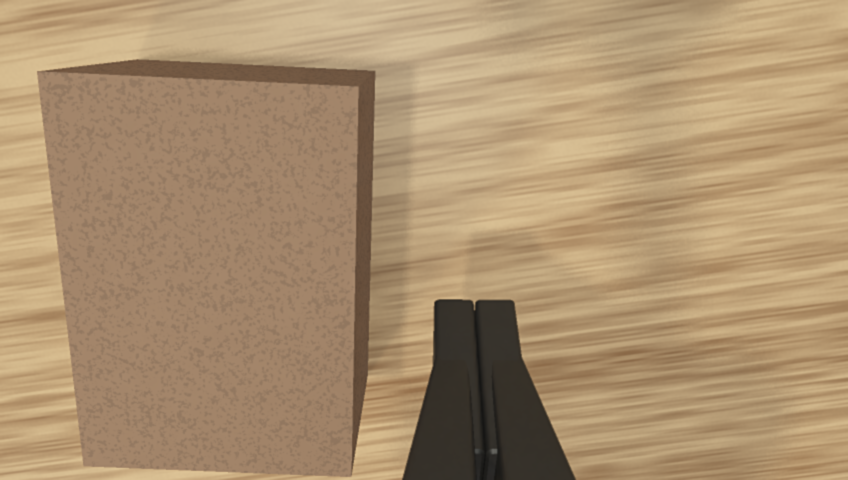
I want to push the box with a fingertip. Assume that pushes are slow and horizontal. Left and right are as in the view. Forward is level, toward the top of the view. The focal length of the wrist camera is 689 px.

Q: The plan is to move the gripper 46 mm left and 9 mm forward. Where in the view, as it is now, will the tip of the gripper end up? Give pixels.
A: [240, 288]

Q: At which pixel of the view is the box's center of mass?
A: [238, 256]

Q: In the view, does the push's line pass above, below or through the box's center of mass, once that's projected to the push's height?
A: Through it

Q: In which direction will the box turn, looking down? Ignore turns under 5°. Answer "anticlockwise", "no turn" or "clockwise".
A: no turn

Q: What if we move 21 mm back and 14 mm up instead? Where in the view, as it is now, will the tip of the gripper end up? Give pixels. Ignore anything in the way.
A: [474, 463]

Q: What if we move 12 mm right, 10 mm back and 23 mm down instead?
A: [515, 327]

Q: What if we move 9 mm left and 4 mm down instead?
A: [428, 322]

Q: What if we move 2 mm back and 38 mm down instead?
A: [462, 275]

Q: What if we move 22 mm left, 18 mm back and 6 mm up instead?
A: [362, 423]
